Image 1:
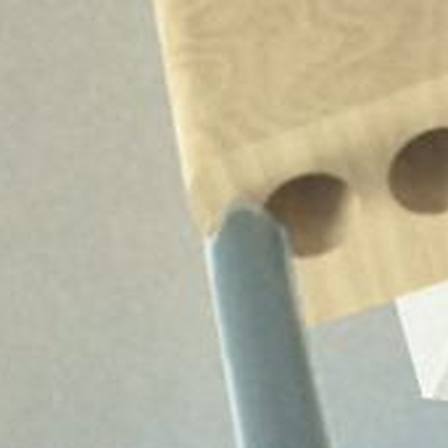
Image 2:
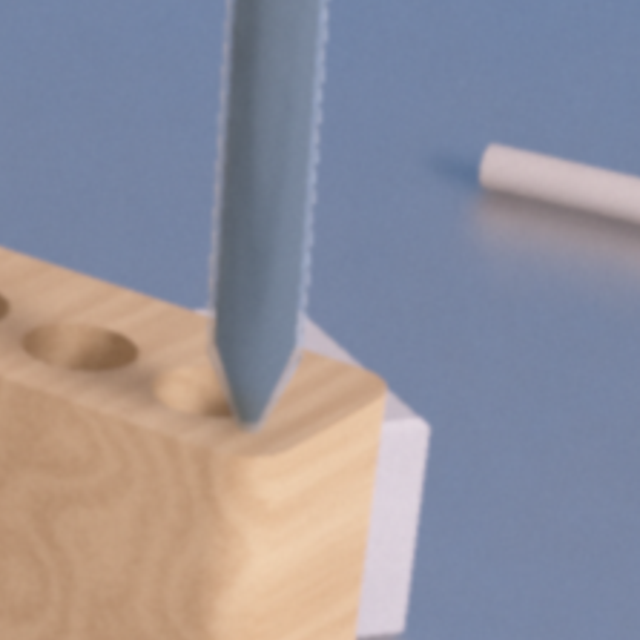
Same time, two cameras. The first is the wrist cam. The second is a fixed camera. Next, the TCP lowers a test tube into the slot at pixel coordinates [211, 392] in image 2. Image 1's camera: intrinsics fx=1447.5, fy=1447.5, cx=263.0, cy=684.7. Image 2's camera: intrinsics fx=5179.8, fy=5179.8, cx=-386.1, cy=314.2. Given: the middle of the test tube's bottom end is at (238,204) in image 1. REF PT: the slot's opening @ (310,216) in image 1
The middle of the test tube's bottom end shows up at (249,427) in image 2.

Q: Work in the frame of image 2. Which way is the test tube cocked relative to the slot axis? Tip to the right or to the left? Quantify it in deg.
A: right, 2.4°
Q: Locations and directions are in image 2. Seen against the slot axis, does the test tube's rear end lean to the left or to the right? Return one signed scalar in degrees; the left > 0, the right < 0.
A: 2.4
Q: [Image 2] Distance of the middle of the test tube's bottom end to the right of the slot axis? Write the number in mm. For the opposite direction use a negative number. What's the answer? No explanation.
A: 4
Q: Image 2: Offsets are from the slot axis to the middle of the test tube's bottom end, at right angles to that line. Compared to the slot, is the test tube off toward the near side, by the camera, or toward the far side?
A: Toward the near side, 7 mm.
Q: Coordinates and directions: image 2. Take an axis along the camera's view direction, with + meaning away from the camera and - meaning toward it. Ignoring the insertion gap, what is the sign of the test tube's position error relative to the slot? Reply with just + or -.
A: -
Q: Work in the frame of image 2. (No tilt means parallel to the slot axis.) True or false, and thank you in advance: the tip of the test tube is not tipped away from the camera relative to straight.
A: False
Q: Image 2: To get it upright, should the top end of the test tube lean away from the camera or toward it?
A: away
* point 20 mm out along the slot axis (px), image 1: (341,342)
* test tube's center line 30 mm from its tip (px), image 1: (274,386)
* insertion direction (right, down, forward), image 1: [-0.14, -0.81, 0.58]
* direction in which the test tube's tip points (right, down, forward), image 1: [-0.12, -0.76, 0.63]
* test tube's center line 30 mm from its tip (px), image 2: (269,114)
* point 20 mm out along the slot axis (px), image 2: (234,183)
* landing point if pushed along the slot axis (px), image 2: (249,429)
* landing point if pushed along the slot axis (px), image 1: (237,203)
